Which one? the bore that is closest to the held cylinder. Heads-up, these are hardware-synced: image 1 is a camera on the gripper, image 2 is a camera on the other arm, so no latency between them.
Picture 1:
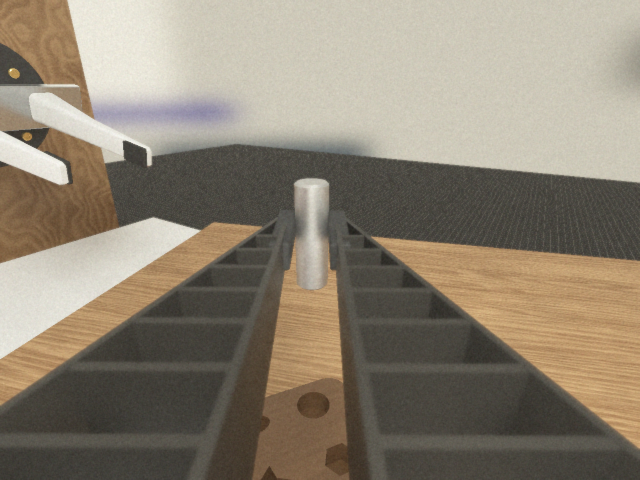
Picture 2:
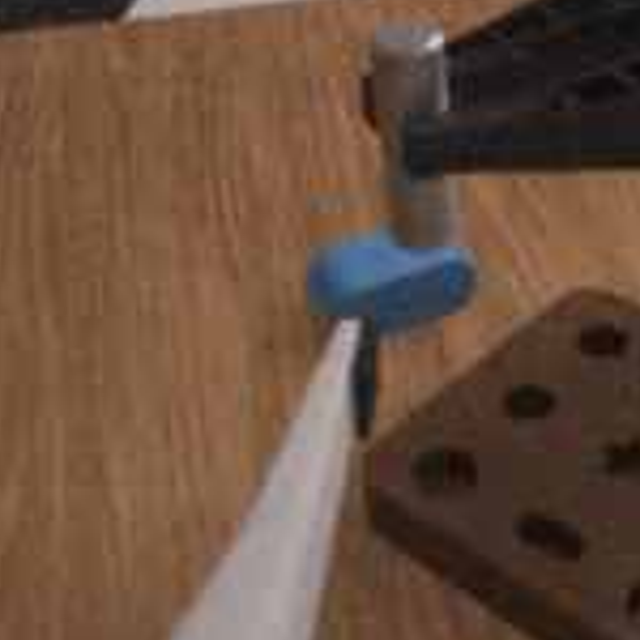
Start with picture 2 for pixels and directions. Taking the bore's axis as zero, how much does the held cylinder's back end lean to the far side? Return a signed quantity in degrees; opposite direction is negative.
-0.1
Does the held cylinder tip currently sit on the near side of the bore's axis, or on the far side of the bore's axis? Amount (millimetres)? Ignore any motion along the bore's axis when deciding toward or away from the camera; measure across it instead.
near side, 0.8 mm
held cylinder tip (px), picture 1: (312, 283)
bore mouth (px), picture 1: (313, 404)
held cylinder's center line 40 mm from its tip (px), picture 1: (311, 193)
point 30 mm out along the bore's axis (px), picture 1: (313, 357)
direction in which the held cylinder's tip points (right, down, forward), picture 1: [0.00, 0.93, 0.38]
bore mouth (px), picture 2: (445, 471)
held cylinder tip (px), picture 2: (422, 236)
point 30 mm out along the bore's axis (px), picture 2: (437, 379)
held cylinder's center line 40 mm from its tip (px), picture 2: (407, 57)
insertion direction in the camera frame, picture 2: [0.02, 0.74, 0.67]
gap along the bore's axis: 69.9 mm
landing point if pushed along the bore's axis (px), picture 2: (442, 474)
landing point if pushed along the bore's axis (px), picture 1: (312, 403)
